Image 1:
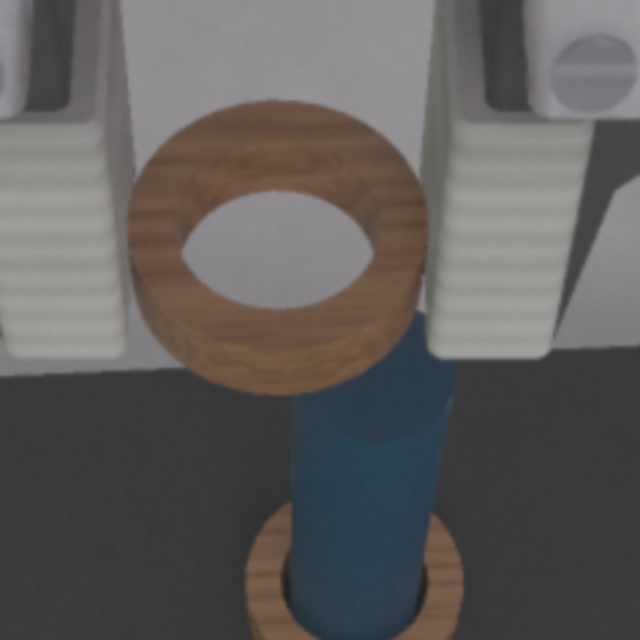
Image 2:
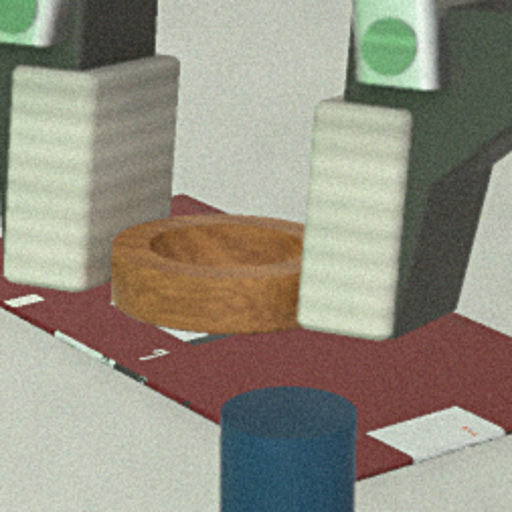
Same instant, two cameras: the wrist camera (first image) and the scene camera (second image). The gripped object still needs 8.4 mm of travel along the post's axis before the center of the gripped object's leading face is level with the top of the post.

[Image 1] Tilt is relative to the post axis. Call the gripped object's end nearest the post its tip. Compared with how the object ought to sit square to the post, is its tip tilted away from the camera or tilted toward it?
Toward it
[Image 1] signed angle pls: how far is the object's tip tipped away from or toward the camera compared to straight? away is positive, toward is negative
-4°
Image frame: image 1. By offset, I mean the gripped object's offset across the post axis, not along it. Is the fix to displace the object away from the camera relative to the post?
No
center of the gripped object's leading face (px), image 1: (277, 272)
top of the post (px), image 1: (374, 369)
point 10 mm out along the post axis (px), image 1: (382, 285)
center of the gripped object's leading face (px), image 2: (225, 300)
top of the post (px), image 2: (288, 412)
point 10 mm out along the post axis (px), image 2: (289, 302)
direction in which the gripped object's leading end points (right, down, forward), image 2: [0.01, 0.92, 0.39]
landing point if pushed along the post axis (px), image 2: (224, 391)
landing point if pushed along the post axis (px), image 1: (277, 344)
